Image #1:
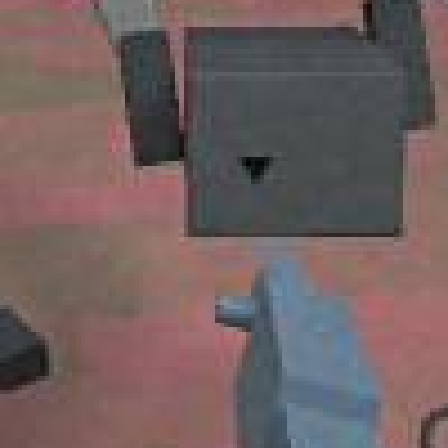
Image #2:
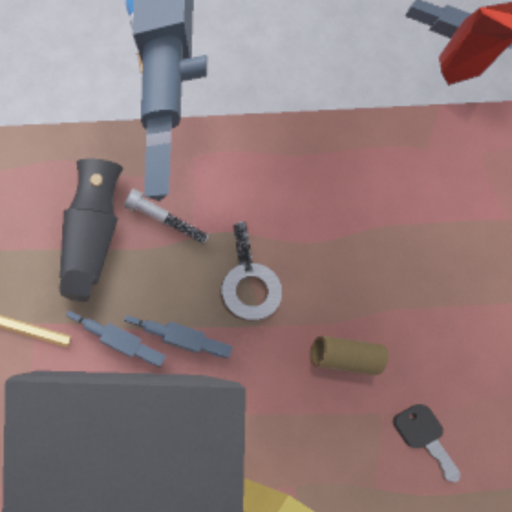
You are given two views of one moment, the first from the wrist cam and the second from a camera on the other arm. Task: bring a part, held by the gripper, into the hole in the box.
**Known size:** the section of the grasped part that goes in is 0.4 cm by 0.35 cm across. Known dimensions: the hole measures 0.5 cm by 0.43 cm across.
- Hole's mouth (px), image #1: (255, 167)
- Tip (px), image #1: (271, 255)
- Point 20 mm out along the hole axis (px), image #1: (266, 208)
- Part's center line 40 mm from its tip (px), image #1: (305, 421)
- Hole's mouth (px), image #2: (154, 375)
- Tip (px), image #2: (157, 197)
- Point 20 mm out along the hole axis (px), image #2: (157, 251)
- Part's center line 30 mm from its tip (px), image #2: (164, 17)
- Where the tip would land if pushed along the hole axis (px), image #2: (153, 375)
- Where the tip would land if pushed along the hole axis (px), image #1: (254, 185)
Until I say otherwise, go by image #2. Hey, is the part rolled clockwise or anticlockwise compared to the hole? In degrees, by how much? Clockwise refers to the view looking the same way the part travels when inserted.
Hard to tell from this view: probably between 34° clockwise and 0°. A closer look or another angle would help.
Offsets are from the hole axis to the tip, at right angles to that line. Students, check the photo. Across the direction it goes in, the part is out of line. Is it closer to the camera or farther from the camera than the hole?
Farther
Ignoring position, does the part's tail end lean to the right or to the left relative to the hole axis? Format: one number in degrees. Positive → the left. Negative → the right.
-1
